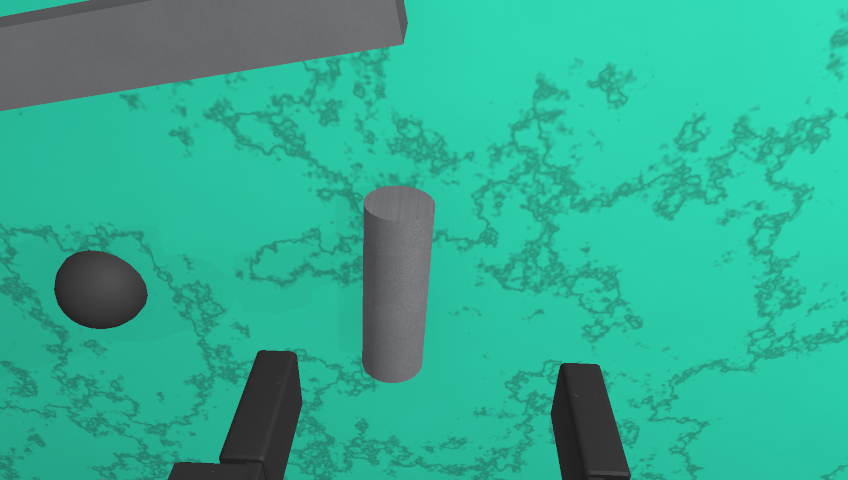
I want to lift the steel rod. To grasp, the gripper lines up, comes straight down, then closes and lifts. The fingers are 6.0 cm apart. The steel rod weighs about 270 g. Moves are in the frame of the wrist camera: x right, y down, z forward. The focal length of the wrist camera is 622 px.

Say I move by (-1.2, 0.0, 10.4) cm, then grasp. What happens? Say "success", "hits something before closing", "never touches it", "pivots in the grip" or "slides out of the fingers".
success

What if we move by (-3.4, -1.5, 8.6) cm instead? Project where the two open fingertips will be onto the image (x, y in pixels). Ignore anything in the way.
(254, 286) and (414, 292)

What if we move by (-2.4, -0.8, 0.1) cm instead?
(202, 343) and (454, 354)

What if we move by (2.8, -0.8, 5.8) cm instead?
(421, 315) and (603, 323)

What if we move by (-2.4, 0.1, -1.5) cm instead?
(174, 400) and (457, 412)
